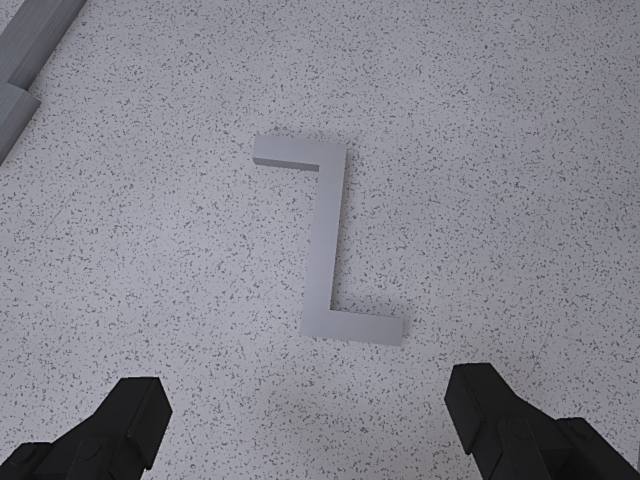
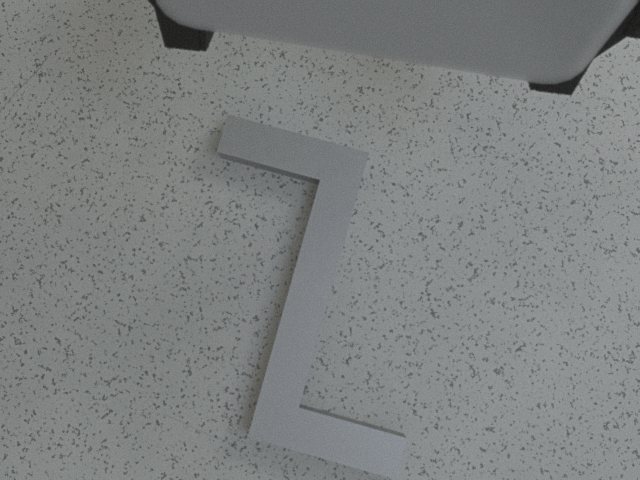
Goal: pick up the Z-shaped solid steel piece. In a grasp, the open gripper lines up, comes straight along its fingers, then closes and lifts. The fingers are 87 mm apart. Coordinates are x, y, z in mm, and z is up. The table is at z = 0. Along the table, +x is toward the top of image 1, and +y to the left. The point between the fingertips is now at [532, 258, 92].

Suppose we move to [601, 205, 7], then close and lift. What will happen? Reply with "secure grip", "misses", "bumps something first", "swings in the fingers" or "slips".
bumps something first

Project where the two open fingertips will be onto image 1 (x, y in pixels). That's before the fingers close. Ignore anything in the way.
[328, 232] and [470, 227]
